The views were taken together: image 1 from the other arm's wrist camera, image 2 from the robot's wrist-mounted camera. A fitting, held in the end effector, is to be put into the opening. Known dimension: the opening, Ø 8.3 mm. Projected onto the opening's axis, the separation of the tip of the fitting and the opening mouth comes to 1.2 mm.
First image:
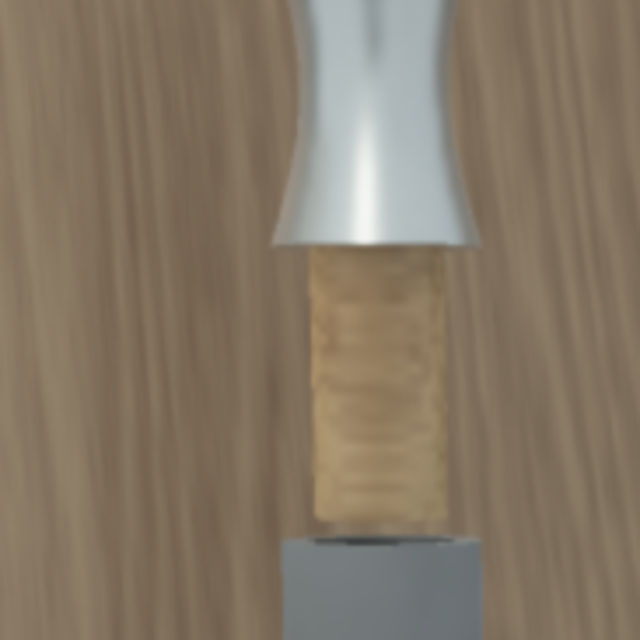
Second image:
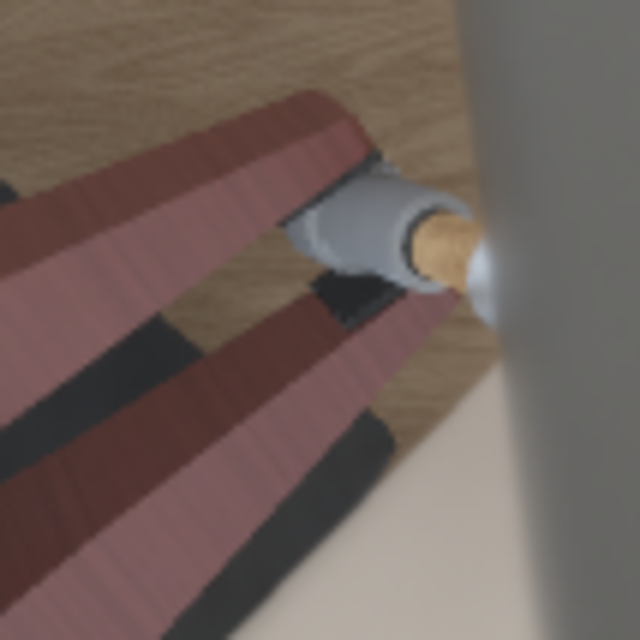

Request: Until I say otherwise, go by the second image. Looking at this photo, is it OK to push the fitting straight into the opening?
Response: Yes. It's lined up and straight, so push it straight in.
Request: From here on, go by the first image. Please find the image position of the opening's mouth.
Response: [382, 540]
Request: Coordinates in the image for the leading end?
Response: [381, 518]
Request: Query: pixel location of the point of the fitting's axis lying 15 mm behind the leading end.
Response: [377, 251]
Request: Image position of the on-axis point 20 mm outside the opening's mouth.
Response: [376, 183]
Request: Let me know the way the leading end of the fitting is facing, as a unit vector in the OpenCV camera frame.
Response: [0.00, 0.99, 0.13]
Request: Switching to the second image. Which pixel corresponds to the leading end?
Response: [440, 245]
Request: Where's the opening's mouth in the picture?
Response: [434, 243]
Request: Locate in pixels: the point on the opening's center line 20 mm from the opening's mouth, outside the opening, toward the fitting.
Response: [535, 282]
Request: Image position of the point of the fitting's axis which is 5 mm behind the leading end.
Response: [464, 254]
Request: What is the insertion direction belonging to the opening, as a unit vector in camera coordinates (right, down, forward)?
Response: [-0.58, -0.18, 0.80]
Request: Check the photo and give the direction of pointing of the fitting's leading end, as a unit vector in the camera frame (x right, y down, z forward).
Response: [-0.58, -0.18, 0.80]
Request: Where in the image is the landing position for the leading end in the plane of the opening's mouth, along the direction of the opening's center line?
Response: [434, 243]
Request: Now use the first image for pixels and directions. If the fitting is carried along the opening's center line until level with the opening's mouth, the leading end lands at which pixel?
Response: [382, 540]
